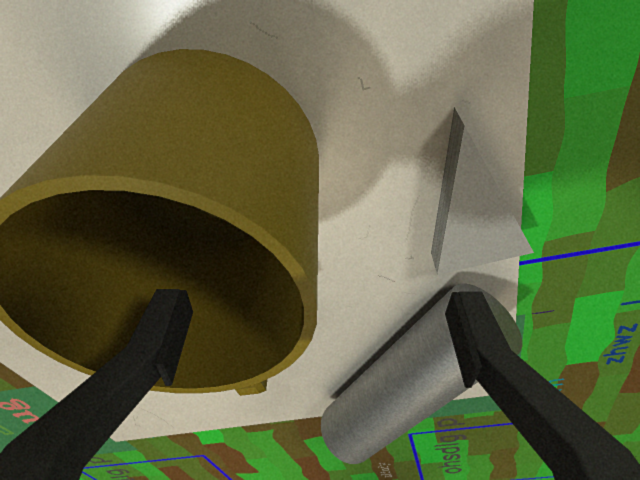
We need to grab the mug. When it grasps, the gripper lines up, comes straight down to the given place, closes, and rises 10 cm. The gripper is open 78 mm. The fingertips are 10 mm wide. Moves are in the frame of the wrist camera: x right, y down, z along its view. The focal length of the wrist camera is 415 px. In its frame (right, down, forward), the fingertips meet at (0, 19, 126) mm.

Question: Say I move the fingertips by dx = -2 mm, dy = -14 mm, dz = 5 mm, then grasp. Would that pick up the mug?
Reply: Yes

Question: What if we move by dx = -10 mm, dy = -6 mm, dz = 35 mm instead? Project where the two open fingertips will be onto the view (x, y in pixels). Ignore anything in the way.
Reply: (193, 271) and (394, 273)

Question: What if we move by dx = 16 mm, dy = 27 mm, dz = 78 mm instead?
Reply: (272, 332) and (431, 333)

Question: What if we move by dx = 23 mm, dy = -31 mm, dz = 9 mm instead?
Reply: (270, 201) and (509, 203)

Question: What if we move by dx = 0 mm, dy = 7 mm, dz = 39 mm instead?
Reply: (220, 305) and (417, 306)

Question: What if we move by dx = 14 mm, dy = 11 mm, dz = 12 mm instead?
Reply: (245, 327) and (479, 329)

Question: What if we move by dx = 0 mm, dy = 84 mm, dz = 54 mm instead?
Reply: (229, 476) and (409, 477)

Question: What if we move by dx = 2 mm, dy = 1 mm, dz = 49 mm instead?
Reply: (231, 285) and (416, 287)

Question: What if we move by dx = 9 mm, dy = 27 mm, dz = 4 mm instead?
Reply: (224, 385) and (473, 387)
